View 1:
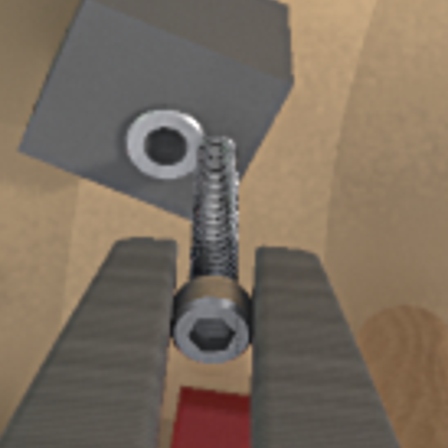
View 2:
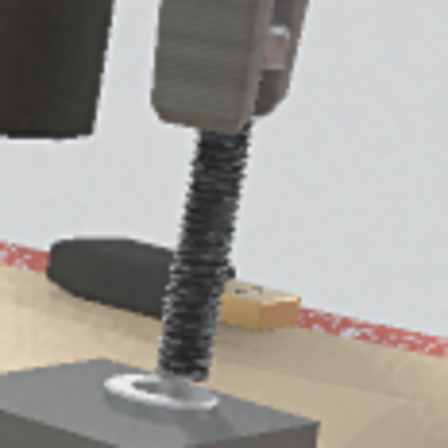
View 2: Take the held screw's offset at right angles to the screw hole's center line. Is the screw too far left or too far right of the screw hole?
right

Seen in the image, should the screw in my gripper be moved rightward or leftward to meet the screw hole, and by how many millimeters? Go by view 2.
Leftward, 2 mm

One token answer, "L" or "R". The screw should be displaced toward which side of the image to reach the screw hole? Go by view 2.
L

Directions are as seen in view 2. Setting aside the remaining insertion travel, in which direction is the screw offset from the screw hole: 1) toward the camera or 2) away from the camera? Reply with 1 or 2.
2
